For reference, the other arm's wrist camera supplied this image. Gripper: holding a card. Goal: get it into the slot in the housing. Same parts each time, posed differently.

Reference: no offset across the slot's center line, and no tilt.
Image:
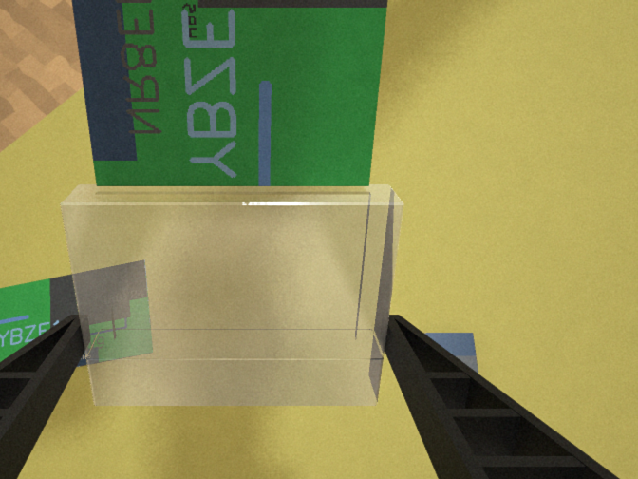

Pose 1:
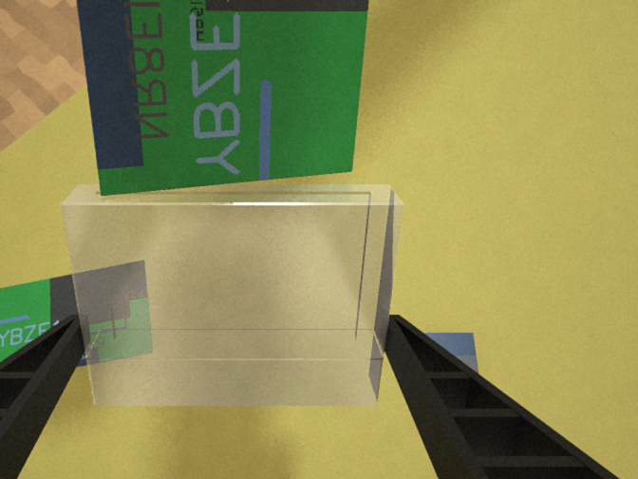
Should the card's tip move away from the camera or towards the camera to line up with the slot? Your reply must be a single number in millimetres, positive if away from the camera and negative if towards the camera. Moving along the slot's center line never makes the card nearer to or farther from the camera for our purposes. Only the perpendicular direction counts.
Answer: -4.3

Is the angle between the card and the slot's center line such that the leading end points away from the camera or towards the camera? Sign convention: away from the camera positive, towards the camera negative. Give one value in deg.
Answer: +1

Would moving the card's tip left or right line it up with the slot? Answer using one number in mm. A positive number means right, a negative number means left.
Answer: -0.5

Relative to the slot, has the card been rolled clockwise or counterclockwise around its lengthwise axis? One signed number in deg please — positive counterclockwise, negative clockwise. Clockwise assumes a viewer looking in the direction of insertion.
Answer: +20

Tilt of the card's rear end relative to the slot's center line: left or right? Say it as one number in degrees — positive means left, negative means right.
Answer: -1

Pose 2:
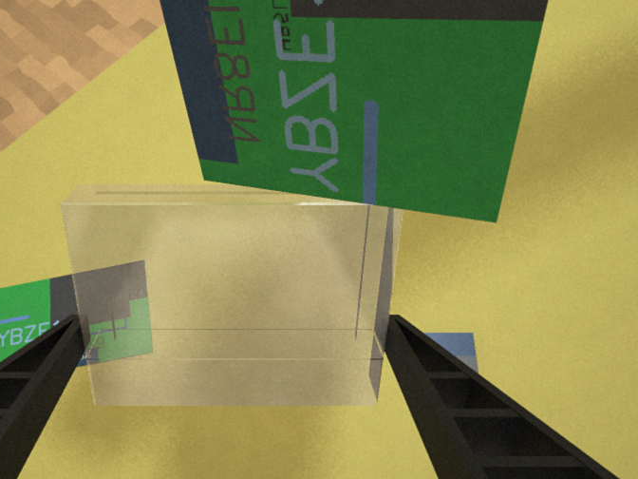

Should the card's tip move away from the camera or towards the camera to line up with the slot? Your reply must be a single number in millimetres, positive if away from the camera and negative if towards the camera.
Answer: +9.7

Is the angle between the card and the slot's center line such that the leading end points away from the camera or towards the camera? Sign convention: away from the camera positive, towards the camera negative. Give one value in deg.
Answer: +19

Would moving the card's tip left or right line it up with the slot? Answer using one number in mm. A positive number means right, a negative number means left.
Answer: -19.5

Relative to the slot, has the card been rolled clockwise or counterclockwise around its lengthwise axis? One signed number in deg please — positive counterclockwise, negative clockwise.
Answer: -25

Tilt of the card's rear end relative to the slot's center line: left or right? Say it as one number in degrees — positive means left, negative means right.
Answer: +7

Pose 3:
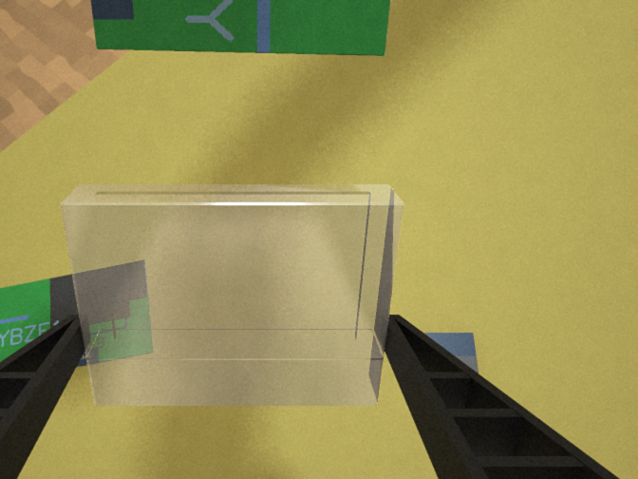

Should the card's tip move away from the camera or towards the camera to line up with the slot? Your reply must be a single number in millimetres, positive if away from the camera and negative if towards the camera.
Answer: -0.3

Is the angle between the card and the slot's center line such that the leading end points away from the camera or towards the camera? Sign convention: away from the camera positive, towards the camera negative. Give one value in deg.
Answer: 0

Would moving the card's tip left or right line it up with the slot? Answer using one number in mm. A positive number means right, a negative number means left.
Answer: 0.0

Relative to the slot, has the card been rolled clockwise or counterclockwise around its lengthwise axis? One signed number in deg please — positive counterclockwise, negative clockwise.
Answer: -17

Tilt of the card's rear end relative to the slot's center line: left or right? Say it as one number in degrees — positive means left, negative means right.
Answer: 0

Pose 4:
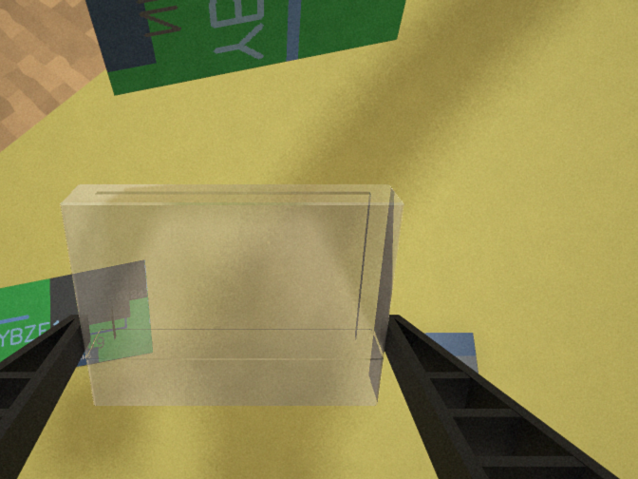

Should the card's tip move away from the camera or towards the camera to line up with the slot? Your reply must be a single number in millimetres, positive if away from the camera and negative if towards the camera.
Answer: -2.8

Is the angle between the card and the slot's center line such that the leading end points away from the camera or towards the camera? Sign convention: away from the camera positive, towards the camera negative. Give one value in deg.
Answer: +33

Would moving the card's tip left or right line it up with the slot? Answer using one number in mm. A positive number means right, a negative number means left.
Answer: -5.2

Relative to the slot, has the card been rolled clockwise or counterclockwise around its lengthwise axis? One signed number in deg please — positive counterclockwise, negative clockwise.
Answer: +15

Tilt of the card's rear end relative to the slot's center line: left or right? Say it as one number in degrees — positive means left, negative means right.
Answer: +2

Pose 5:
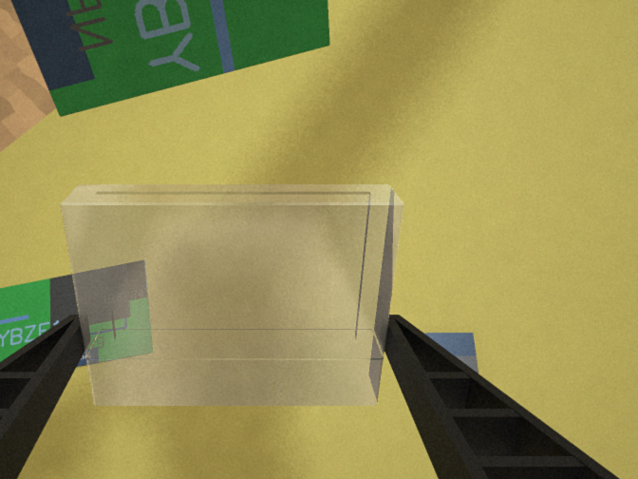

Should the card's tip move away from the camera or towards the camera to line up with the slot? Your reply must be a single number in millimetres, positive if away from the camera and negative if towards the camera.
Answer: -6.6

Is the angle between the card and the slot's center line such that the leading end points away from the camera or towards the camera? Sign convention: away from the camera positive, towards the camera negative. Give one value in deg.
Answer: +16

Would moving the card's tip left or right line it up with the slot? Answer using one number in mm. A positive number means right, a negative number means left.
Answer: +6.2

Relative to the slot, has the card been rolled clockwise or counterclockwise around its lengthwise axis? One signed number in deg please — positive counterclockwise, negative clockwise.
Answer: +14

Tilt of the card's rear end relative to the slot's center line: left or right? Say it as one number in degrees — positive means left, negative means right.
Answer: +10

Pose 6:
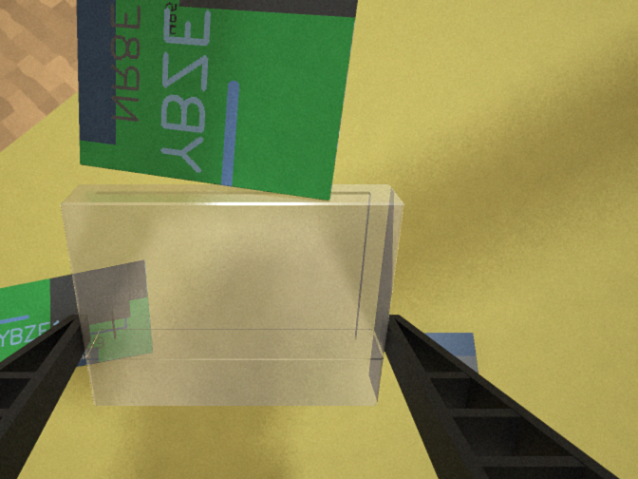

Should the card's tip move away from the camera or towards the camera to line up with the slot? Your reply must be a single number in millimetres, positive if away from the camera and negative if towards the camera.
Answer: -3.1

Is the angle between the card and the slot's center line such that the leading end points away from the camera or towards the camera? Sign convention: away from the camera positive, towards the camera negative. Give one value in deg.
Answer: -6

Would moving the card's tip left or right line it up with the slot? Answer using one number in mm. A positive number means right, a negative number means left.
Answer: +6.9

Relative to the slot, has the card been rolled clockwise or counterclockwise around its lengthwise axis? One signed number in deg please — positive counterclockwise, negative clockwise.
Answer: -17

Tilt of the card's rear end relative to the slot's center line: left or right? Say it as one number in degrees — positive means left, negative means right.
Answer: -6

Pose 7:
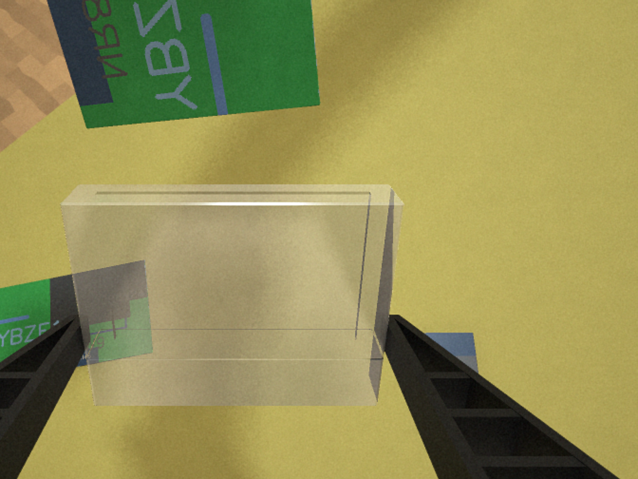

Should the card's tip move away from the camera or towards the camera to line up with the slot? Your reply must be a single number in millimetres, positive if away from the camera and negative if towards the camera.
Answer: -17.4

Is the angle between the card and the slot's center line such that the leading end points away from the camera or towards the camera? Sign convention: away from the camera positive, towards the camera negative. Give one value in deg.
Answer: +3

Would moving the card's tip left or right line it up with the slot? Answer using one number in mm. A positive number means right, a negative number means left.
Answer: +7.1

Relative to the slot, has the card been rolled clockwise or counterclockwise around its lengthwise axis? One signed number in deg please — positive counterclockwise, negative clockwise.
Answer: -13

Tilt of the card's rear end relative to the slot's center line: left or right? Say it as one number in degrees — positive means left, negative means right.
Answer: +9
